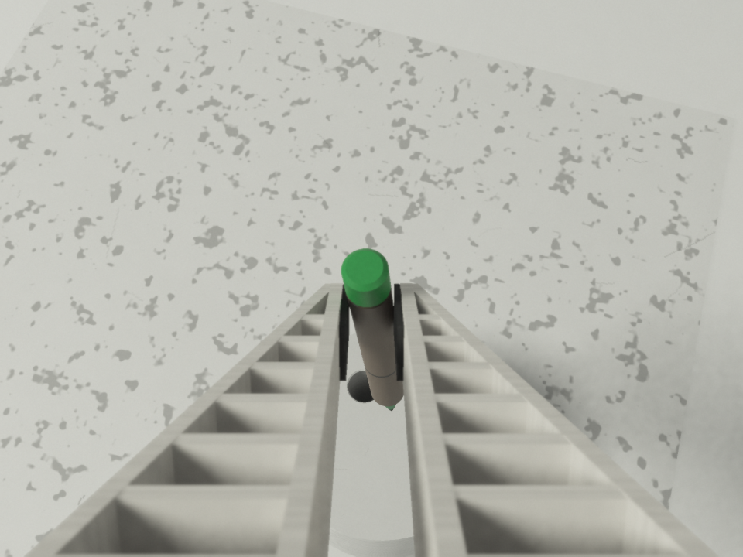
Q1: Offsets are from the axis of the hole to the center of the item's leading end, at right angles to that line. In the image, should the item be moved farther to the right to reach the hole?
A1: No
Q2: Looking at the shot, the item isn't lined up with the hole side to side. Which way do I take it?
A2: Left
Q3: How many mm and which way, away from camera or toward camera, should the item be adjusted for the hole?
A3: 10.2 mm away from the camera.
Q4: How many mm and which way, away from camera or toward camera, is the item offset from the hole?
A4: 10.2 mm toward the camera.
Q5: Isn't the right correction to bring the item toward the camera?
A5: No
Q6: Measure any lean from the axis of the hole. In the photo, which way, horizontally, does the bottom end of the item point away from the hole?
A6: Right
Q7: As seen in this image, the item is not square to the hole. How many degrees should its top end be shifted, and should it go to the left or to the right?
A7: 4 degrees, to the right
